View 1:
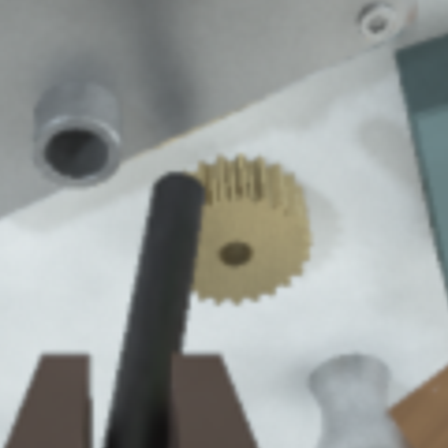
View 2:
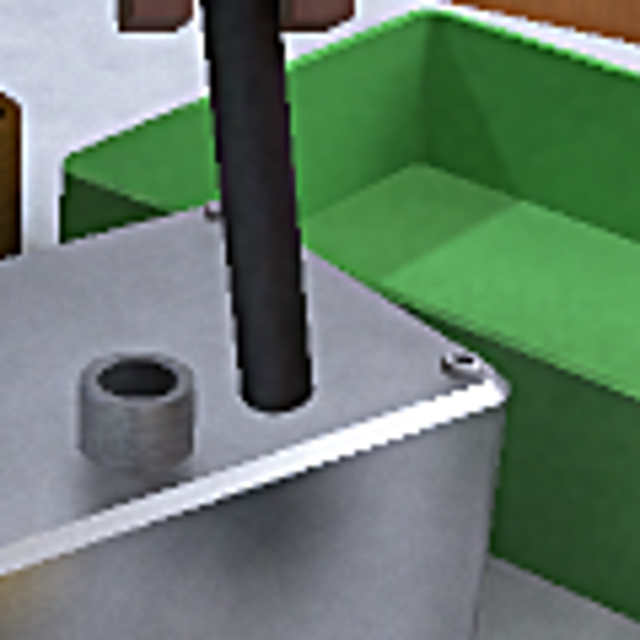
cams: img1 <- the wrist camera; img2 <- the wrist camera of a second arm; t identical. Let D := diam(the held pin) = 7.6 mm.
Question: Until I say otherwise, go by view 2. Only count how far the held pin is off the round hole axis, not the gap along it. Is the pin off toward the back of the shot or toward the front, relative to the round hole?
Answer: Toward the front

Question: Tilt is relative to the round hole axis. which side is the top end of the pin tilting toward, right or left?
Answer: left

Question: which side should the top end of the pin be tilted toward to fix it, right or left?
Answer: right
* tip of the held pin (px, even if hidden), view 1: (179,190)
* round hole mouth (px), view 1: (76,155)
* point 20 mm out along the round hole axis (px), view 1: (72,258)
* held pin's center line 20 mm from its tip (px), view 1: (161,292)
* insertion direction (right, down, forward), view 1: [0.02, -0.80, 0.61]
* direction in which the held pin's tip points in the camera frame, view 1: [0.16, -0.79, 0.60]
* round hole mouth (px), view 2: (138,377)
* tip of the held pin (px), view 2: (277,398)
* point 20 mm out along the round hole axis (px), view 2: (143,204)
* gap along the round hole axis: 1 mm
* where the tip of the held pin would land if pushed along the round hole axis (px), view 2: (277,403)
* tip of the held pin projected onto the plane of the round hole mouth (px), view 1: (179,187)
